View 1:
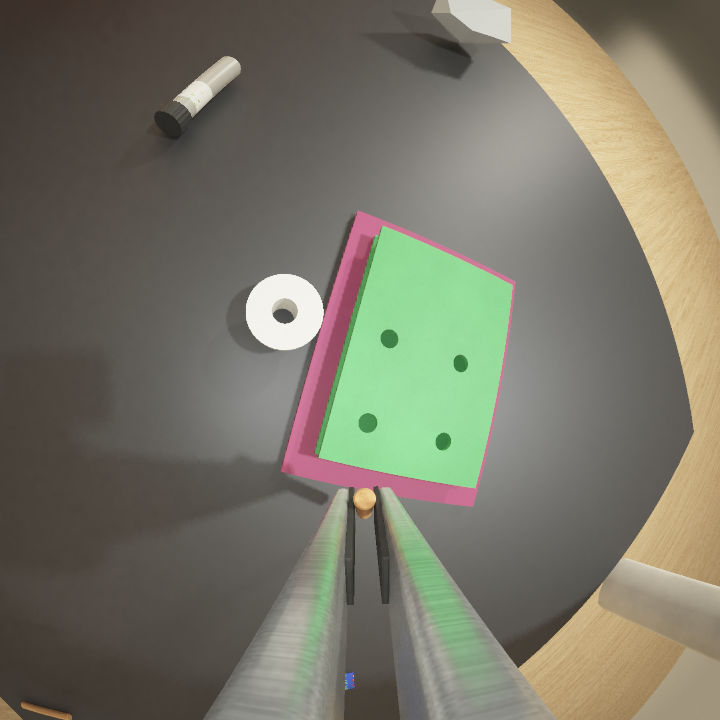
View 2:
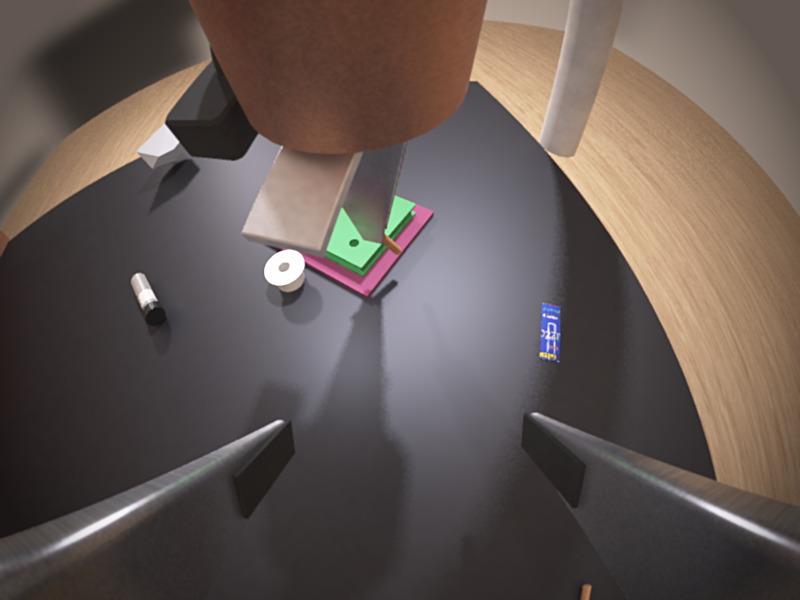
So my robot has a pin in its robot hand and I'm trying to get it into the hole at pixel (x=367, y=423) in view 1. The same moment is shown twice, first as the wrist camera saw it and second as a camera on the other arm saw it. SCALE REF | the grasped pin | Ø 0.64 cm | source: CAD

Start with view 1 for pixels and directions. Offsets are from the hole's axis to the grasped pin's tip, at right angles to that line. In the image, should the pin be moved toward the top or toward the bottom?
Top
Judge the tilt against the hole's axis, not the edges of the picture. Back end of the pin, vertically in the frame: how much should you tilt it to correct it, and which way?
23°, down
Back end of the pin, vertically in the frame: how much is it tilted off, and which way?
23°, up
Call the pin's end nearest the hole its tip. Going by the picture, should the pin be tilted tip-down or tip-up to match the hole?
tip-up
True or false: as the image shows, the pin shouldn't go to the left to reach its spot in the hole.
True
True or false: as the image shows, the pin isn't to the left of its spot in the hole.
False
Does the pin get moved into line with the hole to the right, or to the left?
right
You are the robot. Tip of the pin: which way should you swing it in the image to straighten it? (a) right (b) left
b
